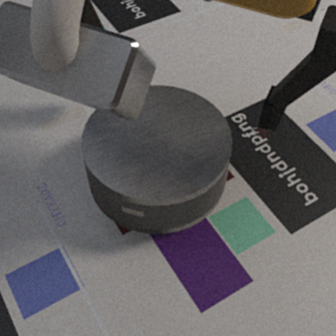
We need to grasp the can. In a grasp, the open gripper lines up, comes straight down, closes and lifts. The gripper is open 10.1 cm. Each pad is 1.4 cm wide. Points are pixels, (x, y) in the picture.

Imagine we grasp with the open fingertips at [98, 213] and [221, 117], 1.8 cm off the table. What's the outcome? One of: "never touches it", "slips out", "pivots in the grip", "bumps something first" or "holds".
holds
